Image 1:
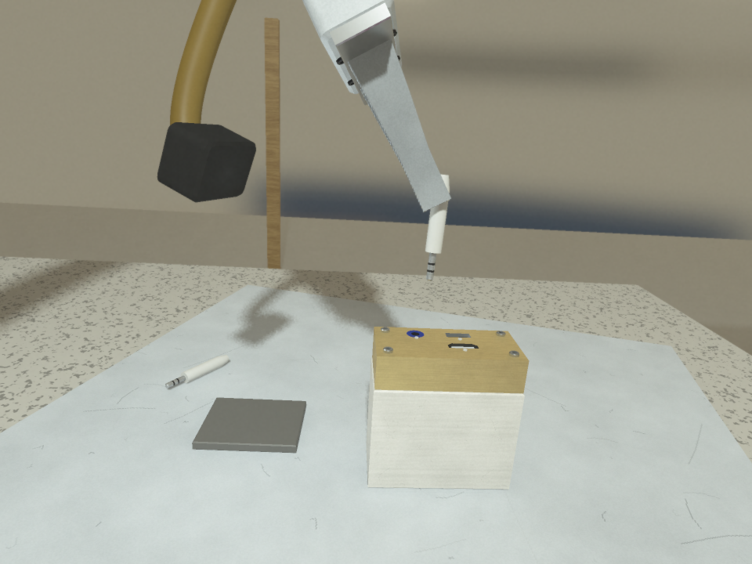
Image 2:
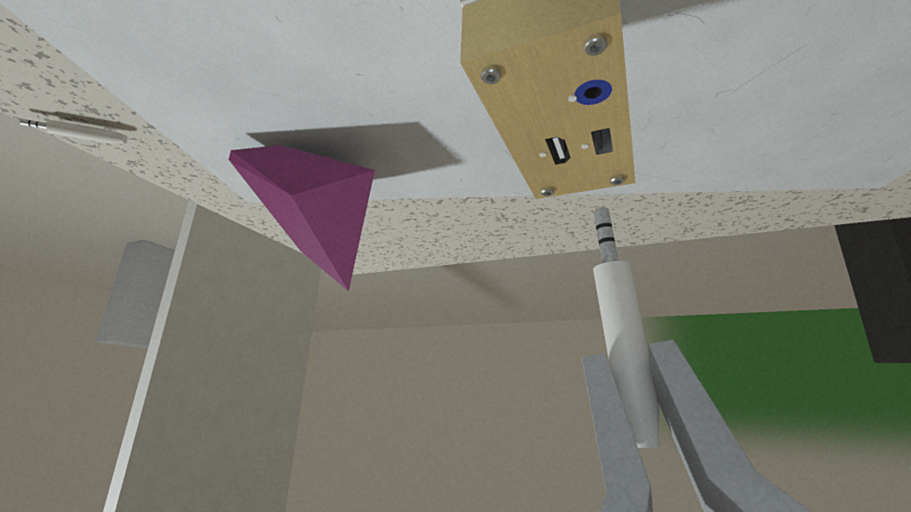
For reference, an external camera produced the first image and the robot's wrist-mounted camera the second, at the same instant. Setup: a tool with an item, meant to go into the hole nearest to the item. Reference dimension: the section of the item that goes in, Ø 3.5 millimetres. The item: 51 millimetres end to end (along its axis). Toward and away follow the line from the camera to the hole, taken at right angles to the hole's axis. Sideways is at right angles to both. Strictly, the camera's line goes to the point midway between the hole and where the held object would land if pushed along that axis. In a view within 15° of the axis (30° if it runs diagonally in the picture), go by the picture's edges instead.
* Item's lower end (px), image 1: [429, 279]
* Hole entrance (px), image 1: [415, 333]
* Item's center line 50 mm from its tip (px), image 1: [443, 175]
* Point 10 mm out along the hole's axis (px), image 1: [416, 315]
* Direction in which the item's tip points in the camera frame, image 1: [-0.11, 0.97, 0.24]
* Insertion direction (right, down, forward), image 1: [-0.06, 0.95, 0.32]
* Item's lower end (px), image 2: [600, 208]
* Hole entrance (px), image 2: [592, 92]
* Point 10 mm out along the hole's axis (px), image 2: [596, 126]
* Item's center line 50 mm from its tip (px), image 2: [644, 443]
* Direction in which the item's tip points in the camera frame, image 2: [-0.06, -0.94, 0.32]
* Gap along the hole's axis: 29.4 mm
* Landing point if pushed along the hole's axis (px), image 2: [591, 105]
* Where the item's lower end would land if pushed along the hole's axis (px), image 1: [424, 335]
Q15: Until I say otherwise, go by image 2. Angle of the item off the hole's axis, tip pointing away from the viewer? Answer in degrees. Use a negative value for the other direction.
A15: -3
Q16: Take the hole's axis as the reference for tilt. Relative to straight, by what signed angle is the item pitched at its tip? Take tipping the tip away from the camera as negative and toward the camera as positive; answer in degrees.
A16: +3°
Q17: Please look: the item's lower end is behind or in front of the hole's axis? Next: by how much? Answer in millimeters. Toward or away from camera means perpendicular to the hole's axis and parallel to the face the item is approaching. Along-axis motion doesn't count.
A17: Behind, 4.5 mm
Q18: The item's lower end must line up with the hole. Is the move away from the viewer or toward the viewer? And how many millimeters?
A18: Toward, 4.5 mm
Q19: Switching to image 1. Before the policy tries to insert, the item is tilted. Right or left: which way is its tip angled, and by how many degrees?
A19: Left, 2 degrees
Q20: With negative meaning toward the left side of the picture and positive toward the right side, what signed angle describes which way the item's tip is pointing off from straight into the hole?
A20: -2°
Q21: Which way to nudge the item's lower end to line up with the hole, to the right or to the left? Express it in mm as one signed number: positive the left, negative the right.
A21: 4.5
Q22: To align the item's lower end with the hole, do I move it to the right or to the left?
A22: Left
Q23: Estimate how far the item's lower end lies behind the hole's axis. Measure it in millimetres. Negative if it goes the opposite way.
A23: -0.2
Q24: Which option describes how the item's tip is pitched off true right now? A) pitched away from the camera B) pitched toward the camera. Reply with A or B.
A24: B
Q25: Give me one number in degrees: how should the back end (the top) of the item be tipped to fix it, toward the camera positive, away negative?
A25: +5°
